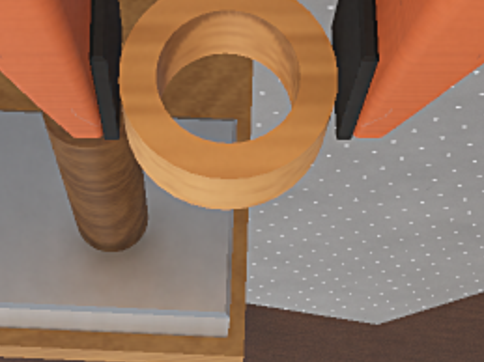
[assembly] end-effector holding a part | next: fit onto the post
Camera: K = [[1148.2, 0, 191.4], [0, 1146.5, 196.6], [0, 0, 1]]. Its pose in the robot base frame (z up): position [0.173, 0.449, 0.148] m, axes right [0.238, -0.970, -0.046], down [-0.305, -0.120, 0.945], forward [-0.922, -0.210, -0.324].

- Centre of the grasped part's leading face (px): (225, 114)
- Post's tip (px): (87, 100)
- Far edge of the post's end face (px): (84, 66)
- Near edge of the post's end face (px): (89, 135)
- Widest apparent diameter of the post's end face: 76 px
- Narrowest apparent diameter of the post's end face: 69 px
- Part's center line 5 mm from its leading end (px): (226, 94)
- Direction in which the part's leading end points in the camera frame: [0.00, 0.30, 0.95]
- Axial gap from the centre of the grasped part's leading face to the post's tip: 23.5 mm
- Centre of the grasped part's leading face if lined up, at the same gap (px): (66, 5)
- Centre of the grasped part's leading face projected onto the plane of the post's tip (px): (219, 193)
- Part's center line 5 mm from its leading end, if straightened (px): (226, 93)

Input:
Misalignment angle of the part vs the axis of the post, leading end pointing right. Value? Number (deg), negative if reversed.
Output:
0

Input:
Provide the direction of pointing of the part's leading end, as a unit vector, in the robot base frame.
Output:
[-0.97, -0.24, -0.02]

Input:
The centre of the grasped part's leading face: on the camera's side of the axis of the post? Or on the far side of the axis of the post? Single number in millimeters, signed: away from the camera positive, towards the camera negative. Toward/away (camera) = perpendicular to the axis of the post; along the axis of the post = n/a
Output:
-13.2

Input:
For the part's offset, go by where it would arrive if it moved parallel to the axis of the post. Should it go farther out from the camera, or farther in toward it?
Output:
Farther out from the camera, 13.2 mm.

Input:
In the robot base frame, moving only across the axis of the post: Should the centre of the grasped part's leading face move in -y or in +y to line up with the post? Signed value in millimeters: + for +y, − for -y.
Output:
15.8

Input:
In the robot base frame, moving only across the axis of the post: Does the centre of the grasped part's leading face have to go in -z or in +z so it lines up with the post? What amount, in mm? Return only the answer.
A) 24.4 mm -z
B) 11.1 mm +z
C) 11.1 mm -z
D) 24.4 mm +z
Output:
C
